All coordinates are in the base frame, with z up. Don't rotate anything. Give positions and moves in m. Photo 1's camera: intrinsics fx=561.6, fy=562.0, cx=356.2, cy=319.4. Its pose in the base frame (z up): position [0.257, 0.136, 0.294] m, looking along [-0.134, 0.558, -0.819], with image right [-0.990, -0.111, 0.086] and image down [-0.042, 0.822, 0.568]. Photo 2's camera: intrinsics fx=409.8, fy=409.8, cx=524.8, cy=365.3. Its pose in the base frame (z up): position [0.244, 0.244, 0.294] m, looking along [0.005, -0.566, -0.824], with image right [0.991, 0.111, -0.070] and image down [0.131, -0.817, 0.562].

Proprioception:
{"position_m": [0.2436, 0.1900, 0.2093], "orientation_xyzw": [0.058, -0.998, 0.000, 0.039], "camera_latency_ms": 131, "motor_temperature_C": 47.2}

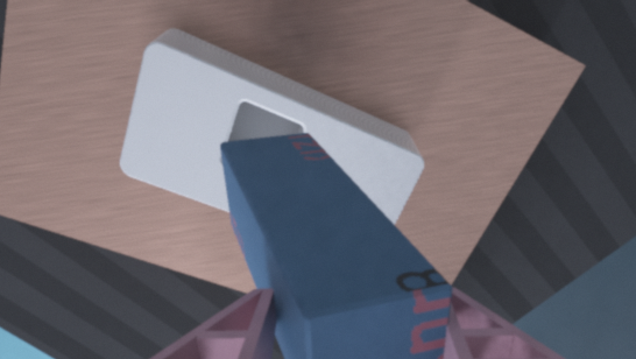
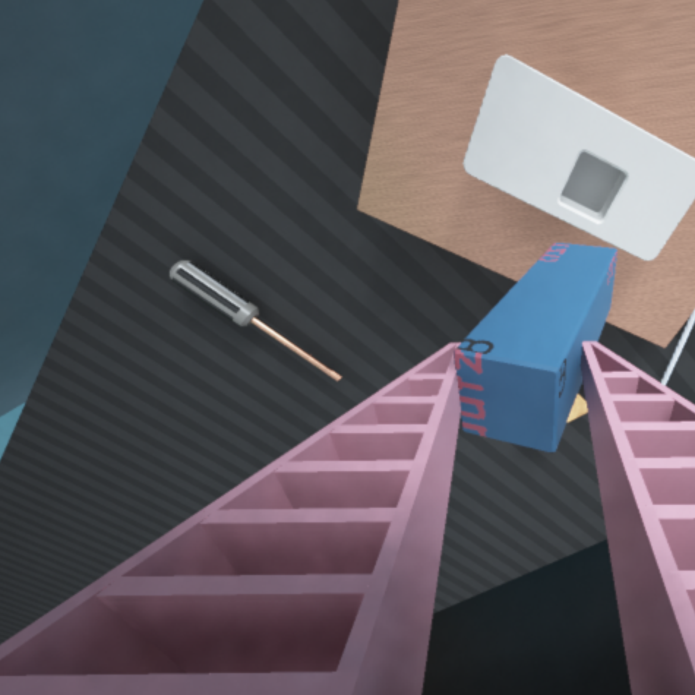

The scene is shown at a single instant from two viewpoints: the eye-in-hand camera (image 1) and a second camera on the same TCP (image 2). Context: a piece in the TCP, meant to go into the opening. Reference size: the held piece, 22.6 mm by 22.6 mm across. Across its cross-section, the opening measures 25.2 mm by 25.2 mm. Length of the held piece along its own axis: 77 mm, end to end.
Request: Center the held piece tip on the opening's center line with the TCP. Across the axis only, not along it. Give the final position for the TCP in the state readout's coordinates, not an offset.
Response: [0.2490, 0.2055, 0.2093]
